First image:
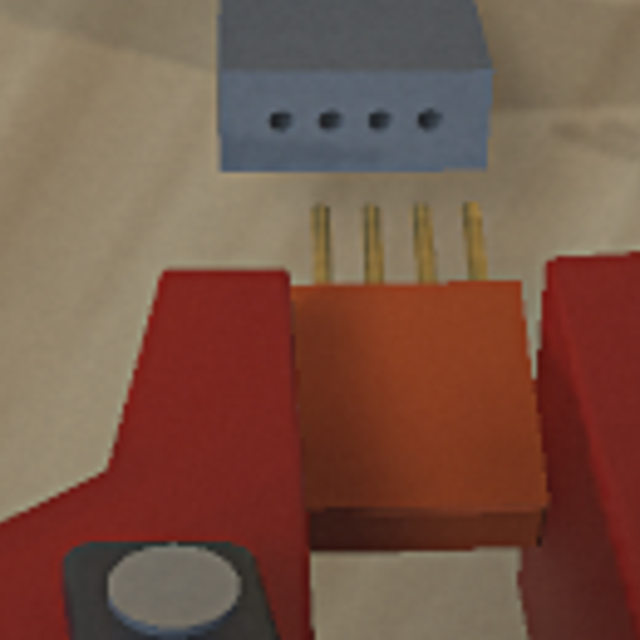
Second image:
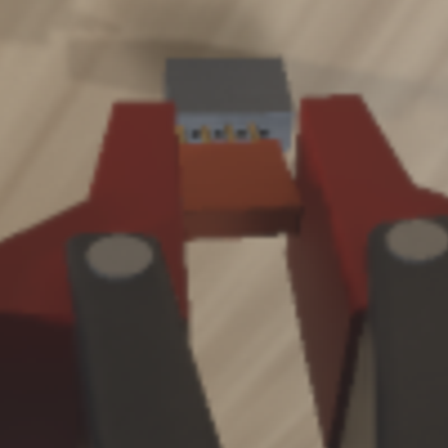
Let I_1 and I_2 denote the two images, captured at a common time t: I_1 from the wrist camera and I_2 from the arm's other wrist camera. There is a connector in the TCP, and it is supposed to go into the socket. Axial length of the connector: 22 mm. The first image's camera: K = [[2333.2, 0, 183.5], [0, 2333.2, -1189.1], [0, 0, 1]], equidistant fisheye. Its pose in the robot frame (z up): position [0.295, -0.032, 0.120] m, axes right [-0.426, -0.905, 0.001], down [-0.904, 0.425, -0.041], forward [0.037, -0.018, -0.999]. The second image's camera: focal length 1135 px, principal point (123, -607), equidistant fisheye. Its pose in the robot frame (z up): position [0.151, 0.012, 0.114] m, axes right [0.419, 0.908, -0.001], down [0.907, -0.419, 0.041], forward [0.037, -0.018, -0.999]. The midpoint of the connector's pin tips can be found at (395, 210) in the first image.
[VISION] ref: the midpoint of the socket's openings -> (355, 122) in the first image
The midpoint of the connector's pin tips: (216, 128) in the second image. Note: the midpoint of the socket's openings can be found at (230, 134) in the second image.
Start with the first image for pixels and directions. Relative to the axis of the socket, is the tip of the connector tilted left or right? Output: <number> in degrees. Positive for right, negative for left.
3
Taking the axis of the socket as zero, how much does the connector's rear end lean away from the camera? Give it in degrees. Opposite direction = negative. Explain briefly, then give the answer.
Tip at (395, 210)
20 mm back along its center line: (416, 507)
If it were straight, that would be at (433, 436)
The difference has a component of 74.3 px away from the camera
At about 16.4 px/mm, that's 74.3 / 16.4 = 4.5 mm
Its rear end leans asin(4.5 / 20) = 13° that way, so its tip points toward the camera
=> 13
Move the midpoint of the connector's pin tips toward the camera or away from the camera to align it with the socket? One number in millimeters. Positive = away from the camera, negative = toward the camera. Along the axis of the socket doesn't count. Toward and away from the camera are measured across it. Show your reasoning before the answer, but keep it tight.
The first image: tip at (395, 210), socket at (355, 122)
The second image: tip at (216, 128), socket at (230, 134)
Let g be the gap along the axis, d the offset away from the first image's camera, and s the offset to the right in the first image
s ≈ 1.3 mm
In the first image it looks 5.0 mm out along the axis: 0.5 g + 0.86 d - 0.01 s = 5.0
In the second image it looks -0.9 mm out along the axis: 0.64 g - 0.76 d + 0.01 s = -0.9
Solving: g = 3.3 mm, d = 3.9 mm
=> -3.9
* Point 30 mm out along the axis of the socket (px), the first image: (405, 467)
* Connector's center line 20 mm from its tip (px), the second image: (238, 216)
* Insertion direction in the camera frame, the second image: [0.00, -0.04, 1.00]
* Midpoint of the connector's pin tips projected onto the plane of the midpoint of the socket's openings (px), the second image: (214, 110)
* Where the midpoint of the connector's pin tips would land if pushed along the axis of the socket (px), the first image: (390, 179)
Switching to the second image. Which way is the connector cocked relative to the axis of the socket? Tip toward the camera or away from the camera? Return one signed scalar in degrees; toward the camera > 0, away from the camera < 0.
-13
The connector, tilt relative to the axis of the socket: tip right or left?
Left
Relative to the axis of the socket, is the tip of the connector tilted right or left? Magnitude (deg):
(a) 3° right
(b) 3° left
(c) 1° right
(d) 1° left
b
